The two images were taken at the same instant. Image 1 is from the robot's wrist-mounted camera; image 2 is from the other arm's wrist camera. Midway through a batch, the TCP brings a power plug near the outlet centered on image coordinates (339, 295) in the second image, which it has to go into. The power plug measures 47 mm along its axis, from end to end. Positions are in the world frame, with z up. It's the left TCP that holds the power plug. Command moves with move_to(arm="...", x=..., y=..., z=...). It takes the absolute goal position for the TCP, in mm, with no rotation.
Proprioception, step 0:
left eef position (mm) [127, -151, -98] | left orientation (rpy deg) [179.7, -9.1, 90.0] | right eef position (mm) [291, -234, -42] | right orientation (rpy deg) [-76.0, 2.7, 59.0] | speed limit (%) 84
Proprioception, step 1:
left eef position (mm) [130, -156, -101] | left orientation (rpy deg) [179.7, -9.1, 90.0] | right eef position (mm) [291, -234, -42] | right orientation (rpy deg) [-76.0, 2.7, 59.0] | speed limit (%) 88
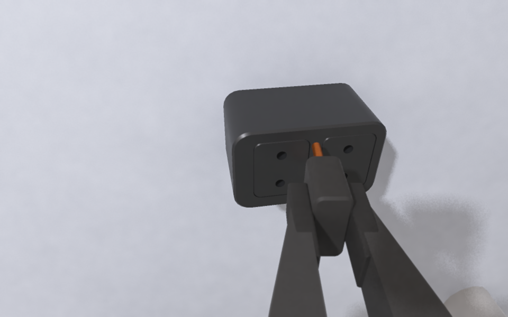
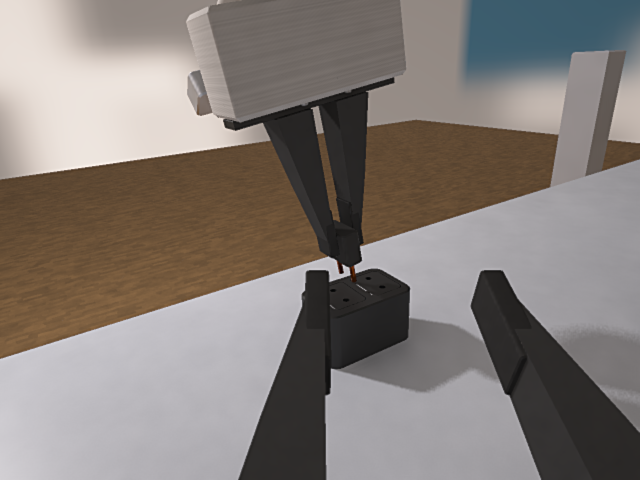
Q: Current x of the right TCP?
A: 291

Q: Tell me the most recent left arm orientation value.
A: [179.7, -9.1, 90.0]
